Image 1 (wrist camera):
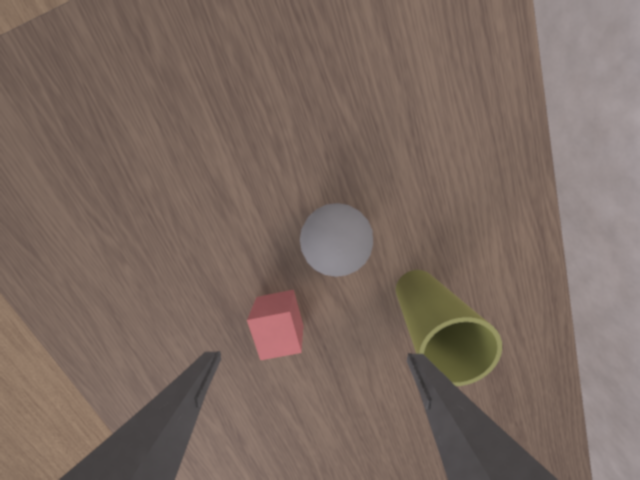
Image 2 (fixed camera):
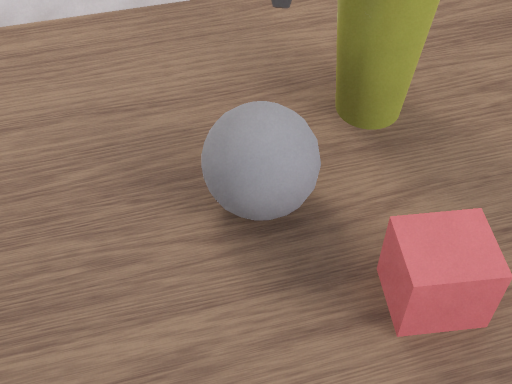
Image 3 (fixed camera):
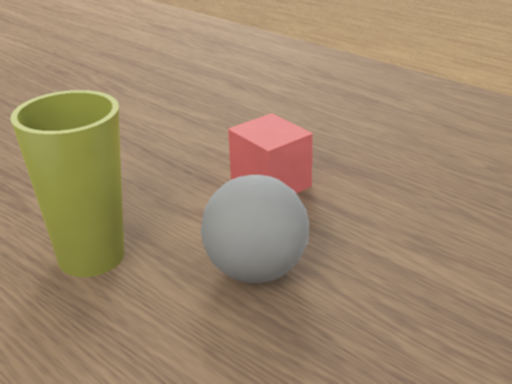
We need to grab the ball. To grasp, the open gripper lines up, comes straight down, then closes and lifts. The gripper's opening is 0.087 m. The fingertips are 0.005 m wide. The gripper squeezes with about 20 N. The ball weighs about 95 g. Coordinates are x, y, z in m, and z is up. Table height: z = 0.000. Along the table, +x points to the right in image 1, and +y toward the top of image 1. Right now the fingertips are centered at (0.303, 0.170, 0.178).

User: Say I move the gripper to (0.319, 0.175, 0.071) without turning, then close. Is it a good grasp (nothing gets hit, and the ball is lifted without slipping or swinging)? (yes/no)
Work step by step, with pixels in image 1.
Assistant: Open fingertips: (281, 259) and (388, 261)
Their height above the table: 0.071 m
Way in: clear.
Between the pads: nothing. They close 0.004 m short of it.
Answer: no

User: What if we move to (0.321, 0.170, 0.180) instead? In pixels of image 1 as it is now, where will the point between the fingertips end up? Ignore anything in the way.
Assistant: (353, 358)
